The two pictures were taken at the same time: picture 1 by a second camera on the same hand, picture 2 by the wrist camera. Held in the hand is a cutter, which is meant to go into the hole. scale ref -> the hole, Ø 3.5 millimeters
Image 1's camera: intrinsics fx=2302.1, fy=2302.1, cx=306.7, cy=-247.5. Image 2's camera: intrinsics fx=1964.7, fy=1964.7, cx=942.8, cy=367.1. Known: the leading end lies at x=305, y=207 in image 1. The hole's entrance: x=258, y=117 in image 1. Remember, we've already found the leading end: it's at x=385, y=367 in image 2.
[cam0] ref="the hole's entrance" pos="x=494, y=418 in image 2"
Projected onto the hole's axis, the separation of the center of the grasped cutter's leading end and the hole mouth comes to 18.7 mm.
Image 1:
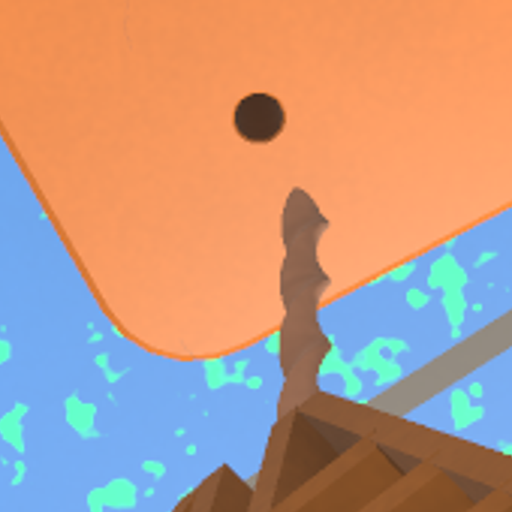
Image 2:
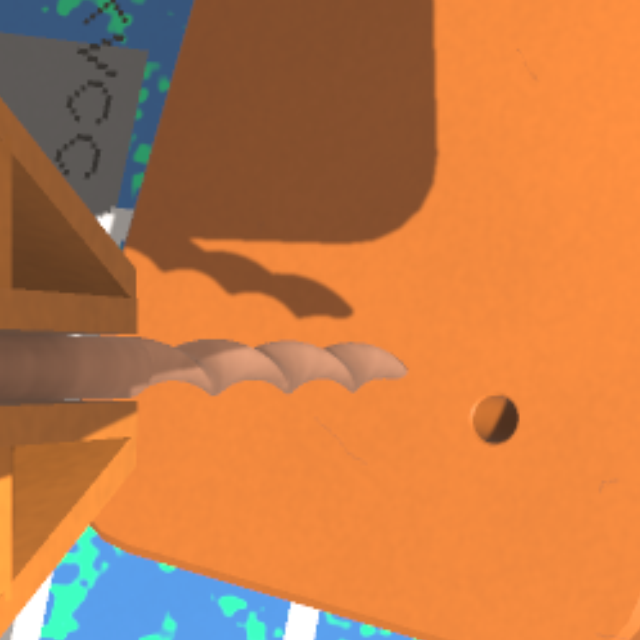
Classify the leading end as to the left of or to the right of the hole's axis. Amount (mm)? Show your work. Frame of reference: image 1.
Leading end at x=305, y=207, hole at x=258, y=117
Gap along the axis ≈ 18.7 mm
Pushed straight in, it lands at x=288, y=118
Its miss has a component of 29.5 px to the right
Scale that way ≈ 14.18 px/mm
Offset = 29.5 / 14.18 = 2.1 mm
Final answer: 2.1 mm right
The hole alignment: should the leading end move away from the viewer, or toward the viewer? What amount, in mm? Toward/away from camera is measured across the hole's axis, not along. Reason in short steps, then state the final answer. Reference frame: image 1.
Image 1: leading end at x=305, y=207, hole at x=258, y=117
Image 2: leading end at x=385, y=367, hole at x=494, y=418
Let g be the gap along the axis, d the offset away from image 1's camera, and s the offset to the right in image 1
s ≈ 2.1 mm
In image 1 it looks 5.9 mm out along the axis: 0.3 g + 0.95 d - 0.02 s = 5.9
In image 2 it looks 7.1 mm out along the axis: 0.44 g - 0.84 d - 0.33 s = 7.1
Solving: g = 18.5 mm, d = 0.4 mm
Final answer: 0.4 mm toward
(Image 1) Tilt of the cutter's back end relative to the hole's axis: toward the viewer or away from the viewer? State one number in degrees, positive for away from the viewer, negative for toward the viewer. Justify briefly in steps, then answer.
If it were straight, the cutter would be seen about 20° from end-on
It's seen about 25° from end-on
Its back end leans 25 - 20 = 5° away from the viewer, so its leading end points toward the viewer
Final answer: +5
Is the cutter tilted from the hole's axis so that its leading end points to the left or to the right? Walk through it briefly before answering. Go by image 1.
Leading end at x=305, y=207
20 mm back along its center line: x=305, y=366
If it were straight, that would be at x=329, y=331
The difference has a component of 29.3 px to the left
At about 18.51 px/mm, that's 29.3 / 18.51 = 1.6 mm
Its back end leans asin(1.6 / 20) = 5° that way, so its leading end points to the right
Final answer: right
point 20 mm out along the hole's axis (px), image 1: x=272, y=213
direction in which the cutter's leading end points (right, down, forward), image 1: [0.00, -0.24, 0.97]
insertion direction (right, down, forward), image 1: [-0.06, -0.14, 0.99]
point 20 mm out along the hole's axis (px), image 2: x=352, y=389
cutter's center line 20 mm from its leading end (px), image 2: x=207, y=367
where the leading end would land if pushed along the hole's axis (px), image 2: x=514, y=397
